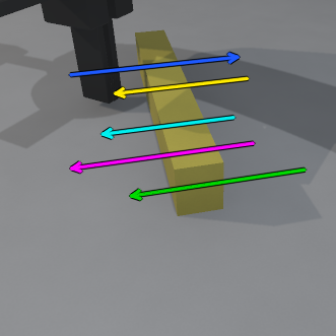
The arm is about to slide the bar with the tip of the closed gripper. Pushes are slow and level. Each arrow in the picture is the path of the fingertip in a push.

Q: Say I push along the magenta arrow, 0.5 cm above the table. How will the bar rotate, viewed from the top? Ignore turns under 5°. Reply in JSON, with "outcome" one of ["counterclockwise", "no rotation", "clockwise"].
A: {"outcome": "clockwise"}
